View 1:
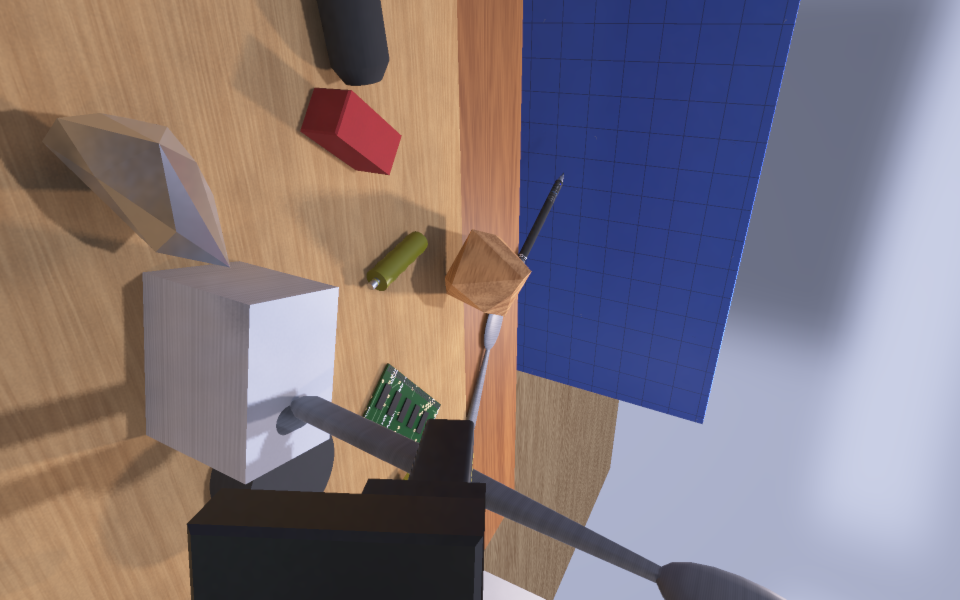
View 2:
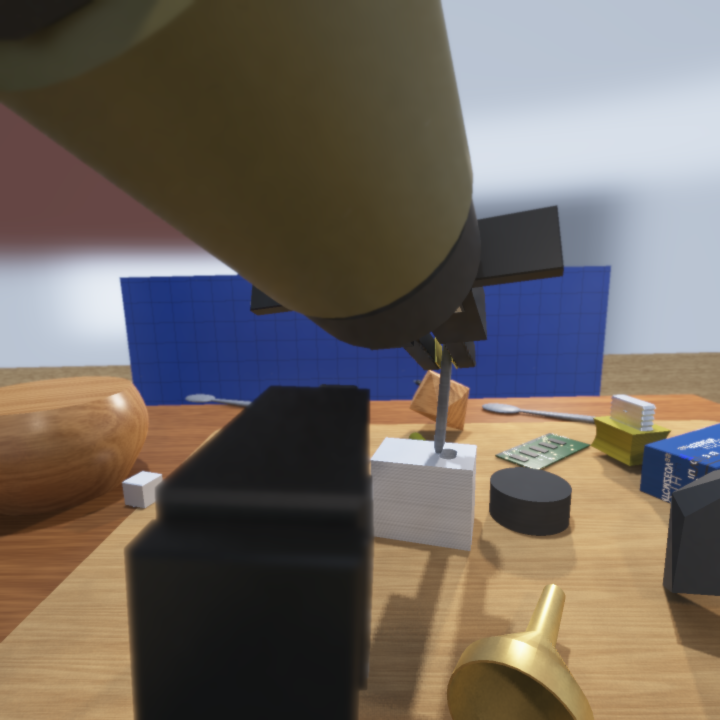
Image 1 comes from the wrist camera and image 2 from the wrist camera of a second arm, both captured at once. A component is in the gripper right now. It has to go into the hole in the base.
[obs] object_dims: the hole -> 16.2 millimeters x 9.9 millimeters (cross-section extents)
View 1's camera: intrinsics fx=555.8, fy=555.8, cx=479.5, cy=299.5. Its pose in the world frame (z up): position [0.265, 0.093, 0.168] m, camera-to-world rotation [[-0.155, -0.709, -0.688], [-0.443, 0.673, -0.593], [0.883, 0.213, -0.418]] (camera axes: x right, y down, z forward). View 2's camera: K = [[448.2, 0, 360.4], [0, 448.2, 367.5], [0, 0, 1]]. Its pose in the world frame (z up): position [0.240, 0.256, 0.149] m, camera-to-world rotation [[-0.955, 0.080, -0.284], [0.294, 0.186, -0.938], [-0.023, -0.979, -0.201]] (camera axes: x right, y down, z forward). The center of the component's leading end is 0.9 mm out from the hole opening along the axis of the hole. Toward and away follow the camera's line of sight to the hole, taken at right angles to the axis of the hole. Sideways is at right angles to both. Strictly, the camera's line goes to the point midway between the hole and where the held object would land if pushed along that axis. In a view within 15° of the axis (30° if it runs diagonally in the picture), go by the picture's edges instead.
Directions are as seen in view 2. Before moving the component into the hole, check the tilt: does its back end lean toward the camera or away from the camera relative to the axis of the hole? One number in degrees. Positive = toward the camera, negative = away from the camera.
0
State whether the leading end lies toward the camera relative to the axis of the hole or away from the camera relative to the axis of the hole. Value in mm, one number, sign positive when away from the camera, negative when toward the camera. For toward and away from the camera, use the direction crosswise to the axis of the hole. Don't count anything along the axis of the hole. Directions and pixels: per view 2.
0.7
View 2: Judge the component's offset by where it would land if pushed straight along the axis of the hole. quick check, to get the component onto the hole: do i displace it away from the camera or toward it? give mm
toward the camera, 0.7 mm
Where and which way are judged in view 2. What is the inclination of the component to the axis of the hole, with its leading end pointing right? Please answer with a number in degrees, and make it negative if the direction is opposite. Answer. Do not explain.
-4
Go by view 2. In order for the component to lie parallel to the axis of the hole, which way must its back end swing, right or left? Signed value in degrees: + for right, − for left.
-4
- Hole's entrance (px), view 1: (295, 416)
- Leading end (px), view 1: (298, 402)
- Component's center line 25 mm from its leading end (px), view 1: (359, 431)
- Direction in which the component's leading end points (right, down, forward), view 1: [-0.87, -0.28, 0.40]
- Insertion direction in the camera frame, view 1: [-0.88, -0.21, 0.42]
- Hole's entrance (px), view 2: (448, 453)
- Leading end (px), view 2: (438, 451)
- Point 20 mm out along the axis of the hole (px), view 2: (448, 420)
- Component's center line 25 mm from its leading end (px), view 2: (442, 410)
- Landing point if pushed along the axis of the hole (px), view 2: (438, 452)
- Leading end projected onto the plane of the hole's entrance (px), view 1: (296, 401)
